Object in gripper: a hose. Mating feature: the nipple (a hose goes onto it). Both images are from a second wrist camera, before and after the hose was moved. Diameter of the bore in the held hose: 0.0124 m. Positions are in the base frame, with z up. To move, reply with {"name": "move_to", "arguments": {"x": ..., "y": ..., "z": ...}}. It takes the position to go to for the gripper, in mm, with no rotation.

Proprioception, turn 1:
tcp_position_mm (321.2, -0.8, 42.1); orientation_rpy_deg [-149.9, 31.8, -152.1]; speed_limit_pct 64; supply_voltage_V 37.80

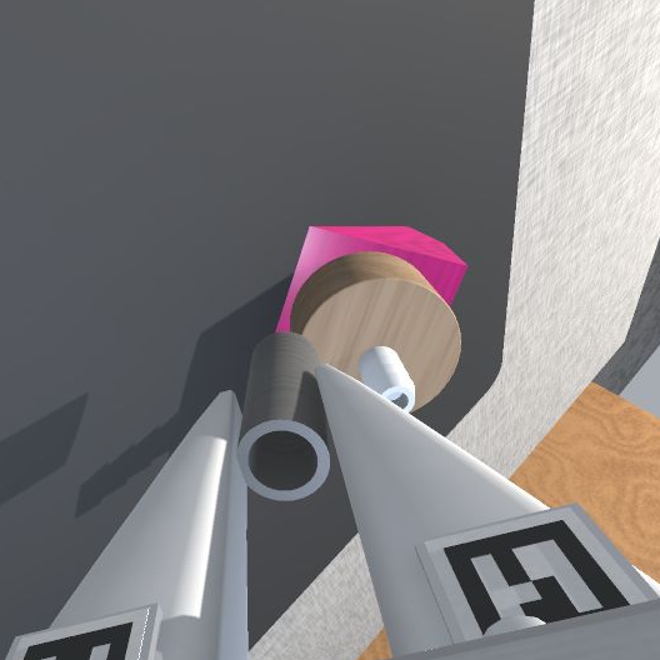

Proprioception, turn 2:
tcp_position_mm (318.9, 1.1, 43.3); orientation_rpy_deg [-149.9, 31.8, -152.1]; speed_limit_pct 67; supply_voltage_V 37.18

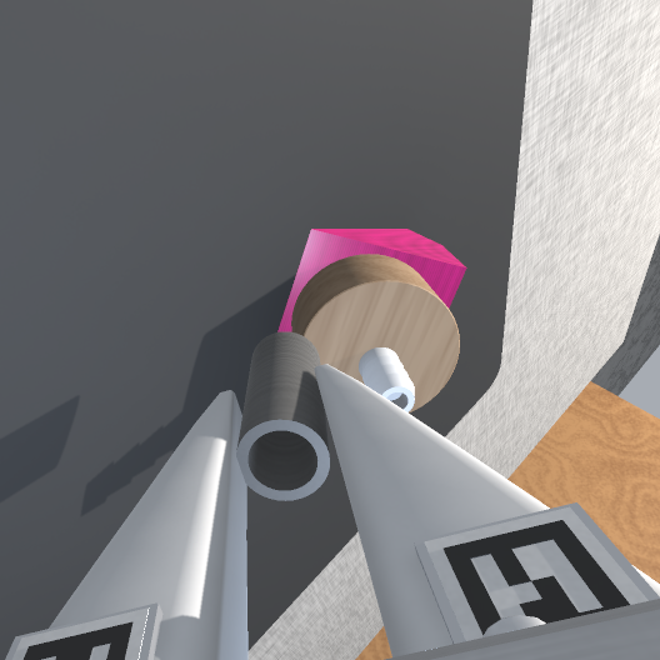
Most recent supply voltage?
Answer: 37.18 V
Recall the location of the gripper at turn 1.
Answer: (321.2, -0.8, 42.1)
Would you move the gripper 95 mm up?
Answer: {"name": "move_to", "arguments": {"x": 318.9, "y": 1.1, "z": 138.3}}
